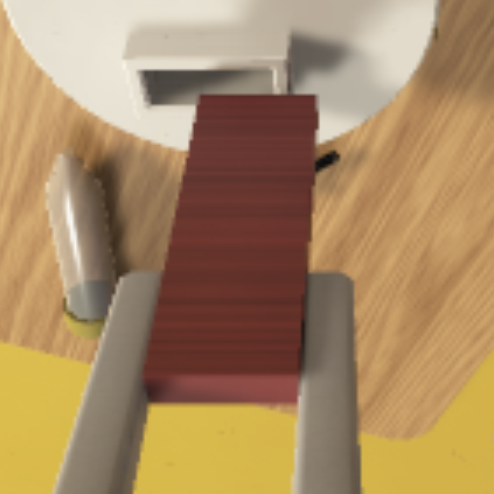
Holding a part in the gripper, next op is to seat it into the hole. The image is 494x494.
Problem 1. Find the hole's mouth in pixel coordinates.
(210, 90)

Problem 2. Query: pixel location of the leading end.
(259, 107)

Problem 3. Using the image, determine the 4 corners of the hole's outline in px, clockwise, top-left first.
(142, 73), (271, 71), (275, 106), (150, 108)

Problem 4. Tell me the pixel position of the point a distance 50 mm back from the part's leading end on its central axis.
(232, 317)

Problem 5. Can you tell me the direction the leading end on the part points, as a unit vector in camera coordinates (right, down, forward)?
[0.00, -0.69, 0.72]

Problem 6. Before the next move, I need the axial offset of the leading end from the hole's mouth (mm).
1.8 mm

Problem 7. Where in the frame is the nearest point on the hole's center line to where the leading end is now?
(209, 96)

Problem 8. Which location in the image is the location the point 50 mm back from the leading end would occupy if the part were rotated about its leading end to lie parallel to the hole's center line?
(237, 337)

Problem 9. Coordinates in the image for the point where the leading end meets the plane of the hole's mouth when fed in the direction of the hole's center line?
(260, 100)

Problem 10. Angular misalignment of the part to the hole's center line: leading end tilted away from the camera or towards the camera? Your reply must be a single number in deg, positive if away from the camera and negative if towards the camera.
5

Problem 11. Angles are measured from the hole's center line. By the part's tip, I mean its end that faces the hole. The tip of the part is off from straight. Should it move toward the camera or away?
toward

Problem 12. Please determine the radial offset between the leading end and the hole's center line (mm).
9.0 mm
